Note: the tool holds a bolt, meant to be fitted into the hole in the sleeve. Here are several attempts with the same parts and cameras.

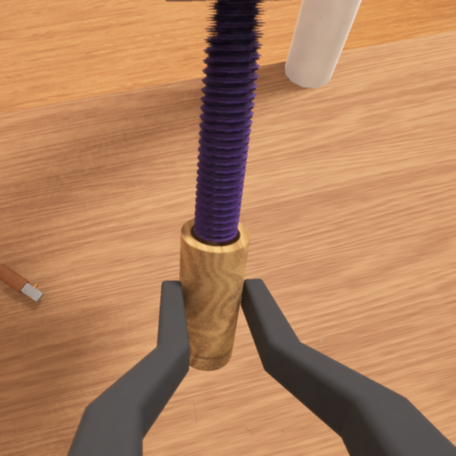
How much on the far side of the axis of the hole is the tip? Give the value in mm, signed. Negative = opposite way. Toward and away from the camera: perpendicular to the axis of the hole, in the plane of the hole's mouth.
0

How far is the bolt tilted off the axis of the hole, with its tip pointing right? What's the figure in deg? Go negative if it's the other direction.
0

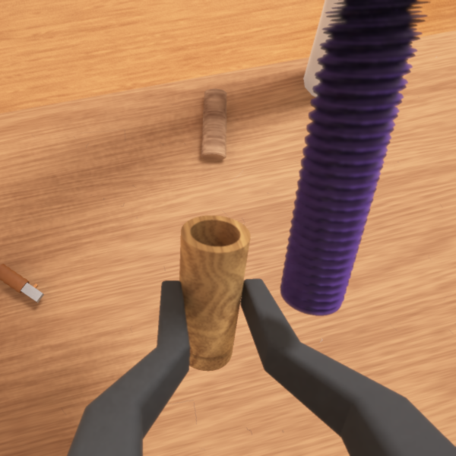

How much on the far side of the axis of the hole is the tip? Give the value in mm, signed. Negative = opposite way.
-20

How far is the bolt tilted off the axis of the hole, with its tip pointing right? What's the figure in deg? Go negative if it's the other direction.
3

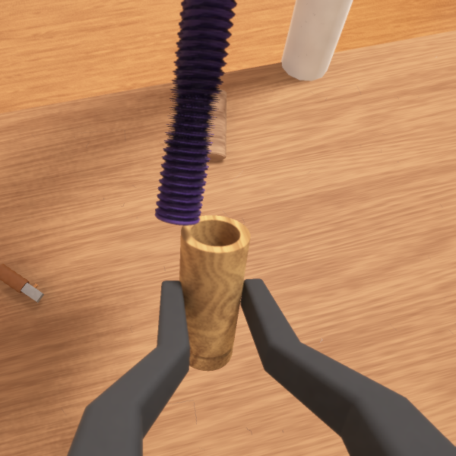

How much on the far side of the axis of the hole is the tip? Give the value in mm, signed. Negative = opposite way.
-4

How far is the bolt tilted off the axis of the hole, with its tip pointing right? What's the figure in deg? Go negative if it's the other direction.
-6

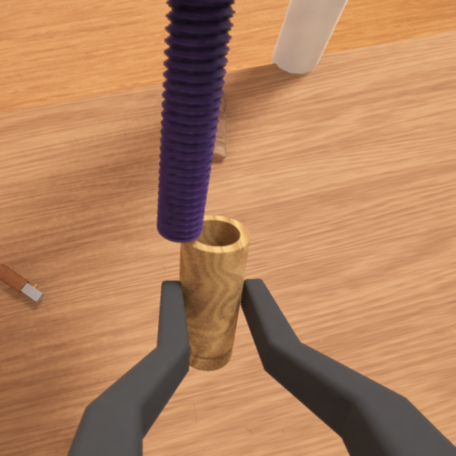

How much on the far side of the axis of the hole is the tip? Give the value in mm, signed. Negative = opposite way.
-4

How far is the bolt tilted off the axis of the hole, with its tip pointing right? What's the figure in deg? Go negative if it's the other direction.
-3

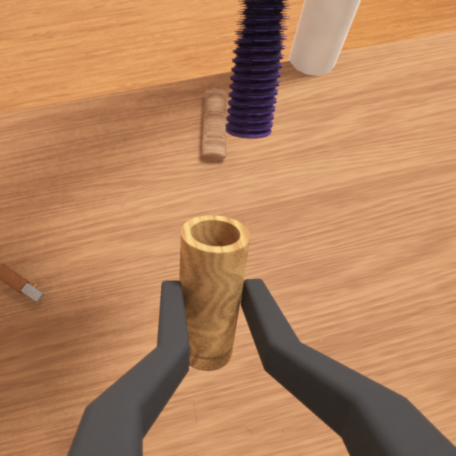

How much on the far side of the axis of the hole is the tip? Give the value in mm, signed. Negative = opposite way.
11

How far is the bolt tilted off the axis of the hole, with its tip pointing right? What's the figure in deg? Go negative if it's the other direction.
0

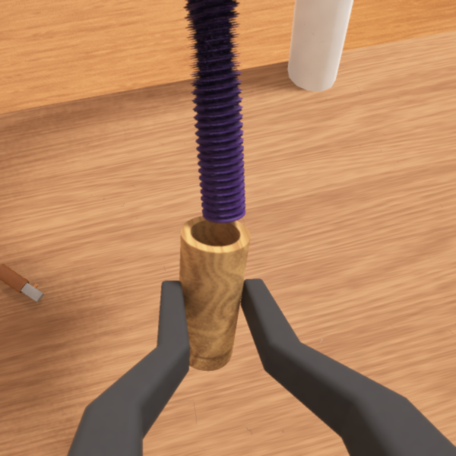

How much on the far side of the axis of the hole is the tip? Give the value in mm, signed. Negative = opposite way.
4

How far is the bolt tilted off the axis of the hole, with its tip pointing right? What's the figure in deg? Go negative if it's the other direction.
8

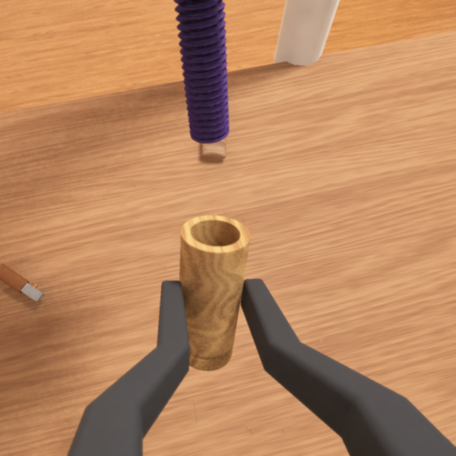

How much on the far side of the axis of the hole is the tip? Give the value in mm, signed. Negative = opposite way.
24

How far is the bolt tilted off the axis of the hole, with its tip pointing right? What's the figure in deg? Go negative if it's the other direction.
7

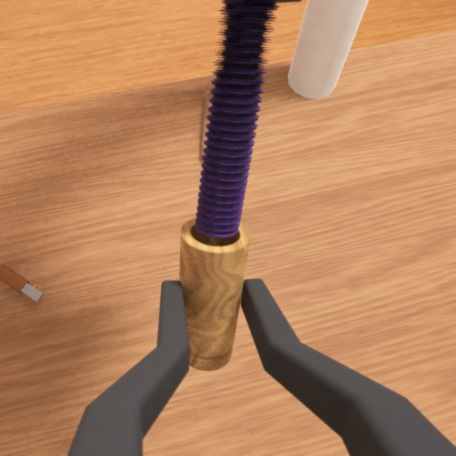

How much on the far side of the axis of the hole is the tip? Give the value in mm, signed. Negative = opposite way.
0

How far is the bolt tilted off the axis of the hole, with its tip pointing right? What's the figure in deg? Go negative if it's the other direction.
-3
